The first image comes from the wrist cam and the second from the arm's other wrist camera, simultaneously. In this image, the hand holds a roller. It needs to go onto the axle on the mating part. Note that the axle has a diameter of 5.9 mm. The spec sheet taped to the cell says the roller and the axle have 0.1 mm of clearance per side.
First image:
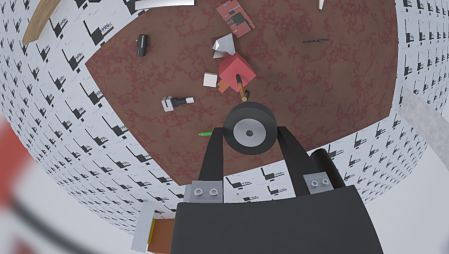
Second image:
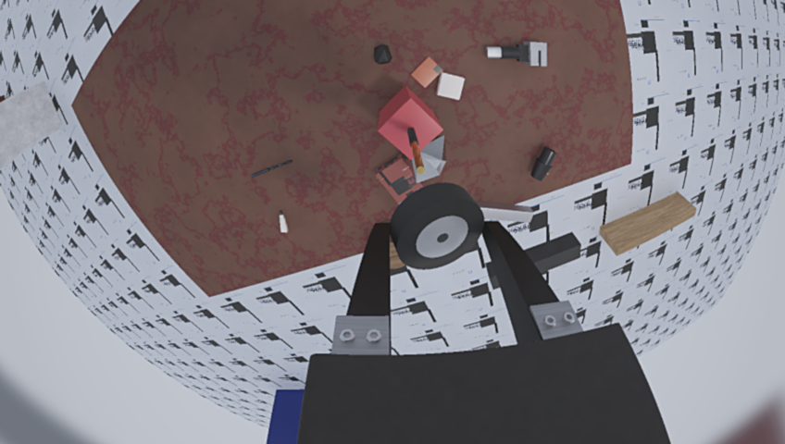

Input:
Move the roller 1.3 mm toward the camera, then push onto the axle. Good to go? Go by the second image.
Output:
Not yet. Swing the roller's back end 13° left and 10° toward the camera, pivoting on its leading end. Then make that move, and push it straight on.

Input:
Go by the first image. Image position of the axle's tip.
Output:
(244, 99)

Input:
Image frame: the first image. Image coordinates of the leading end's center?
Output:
(251, 125)

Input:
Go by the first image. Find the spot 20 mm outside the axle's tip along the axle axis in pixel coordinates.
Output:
(246, 107)

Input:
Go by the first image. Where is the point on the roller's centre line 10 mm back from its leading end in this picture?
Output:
(250, 130)

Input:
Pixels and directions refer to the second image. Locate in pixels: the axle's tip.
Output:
(420, 170)

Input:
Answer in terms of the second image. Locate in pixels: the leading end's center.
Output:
(431, 219)

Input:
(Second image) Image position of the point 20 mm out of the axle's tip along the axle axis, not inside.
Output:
(423, 184)

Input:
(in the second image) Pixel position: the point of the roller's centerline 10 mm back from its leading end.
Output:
(439, 232)

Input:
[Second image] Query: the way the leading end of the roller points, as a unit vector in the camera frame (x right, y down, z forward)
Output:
[-0.28, -0.64, 0.72]

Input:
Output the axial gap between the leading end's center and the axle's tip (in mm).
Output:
56.1 mm

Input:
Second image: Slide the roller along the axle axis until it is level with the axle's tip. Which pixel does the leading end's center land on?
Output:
(421, 172)

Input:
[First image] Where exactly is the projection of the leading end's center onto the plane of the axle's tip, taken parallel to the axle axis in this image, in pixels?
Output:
(244, 98)

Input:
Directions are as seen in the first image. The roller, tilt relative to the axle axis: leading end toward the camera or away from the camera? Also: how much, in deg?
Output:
away, 10°
